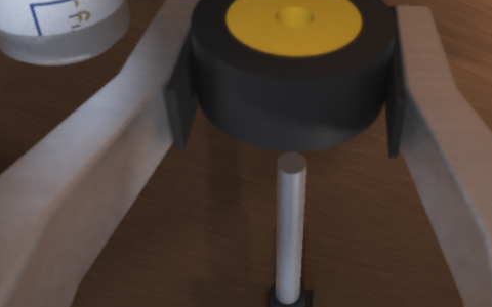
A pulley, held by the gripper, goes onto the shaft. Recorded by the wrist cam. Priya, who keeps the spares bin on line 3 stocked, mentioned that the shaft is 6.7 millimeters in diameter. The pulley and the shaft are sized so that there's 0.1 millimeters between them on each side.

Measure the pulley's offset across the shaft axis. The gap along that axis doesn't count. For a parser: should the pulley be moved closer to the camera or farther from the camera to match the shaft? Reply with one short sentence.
It should be moved farther from the camera.

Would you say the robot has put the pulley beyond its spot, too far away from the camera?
No

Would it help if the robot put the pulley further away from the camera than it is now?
Yes
